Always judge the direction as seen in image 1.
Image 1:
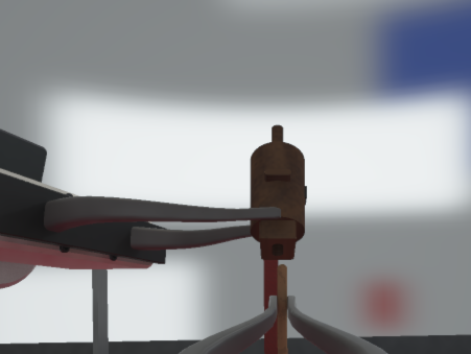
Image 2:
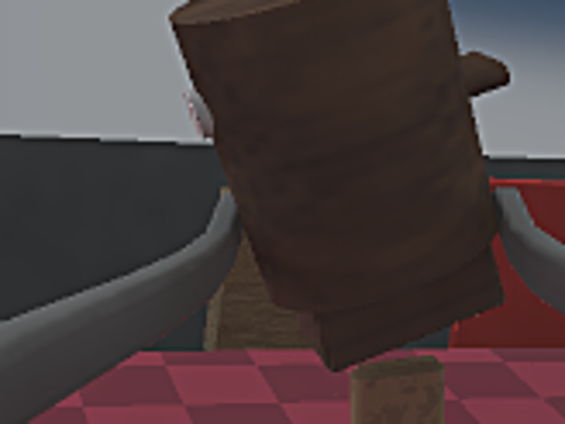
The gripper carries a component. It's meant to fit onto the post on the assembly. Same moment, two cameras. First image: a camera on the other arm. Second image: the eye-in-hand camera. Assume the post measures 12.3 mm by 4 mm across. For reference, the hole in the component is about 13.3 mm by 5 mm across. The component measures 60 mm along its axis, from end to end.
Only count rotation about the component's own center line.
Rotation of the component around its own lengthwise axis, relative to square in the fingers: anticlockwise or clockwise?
clockwise
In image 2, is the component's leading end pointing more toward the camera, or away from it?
away
